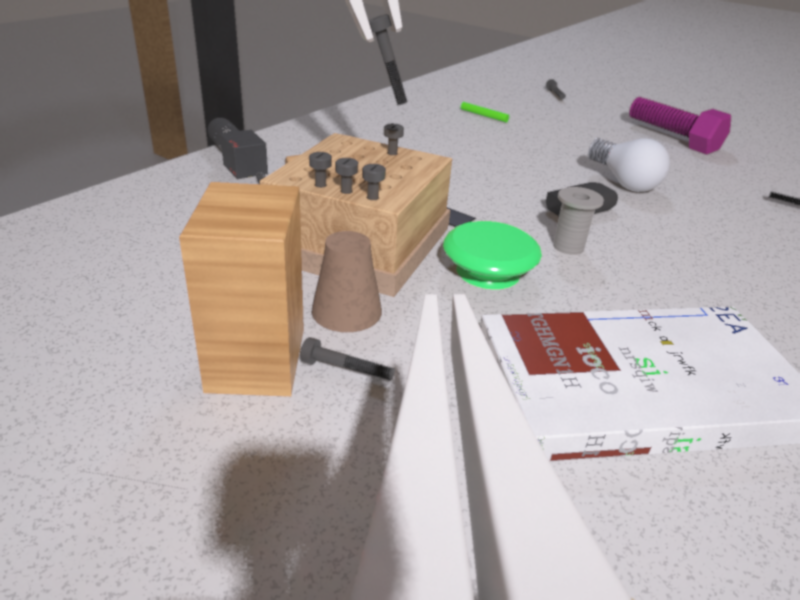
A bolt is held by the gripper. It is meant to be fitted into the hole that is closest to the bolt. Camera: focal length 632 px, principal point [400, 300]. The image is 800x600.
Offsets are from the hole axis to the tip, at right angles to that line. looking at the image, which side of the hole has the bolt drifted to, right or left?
right
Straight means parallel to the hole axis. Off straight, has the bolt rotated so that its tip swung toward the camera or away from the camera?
Toward the camera
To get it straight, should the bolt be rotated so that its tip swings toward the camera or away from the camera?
Away from the camera
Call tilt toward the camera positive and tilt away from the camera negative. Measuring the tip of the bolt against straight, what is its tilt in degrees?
+3°
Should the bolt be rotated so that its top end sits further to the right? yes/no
yes
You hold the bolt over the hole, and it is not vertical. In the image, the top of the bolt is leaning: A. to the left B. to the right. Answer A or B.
A
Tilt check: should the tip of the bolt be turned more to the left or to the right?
left
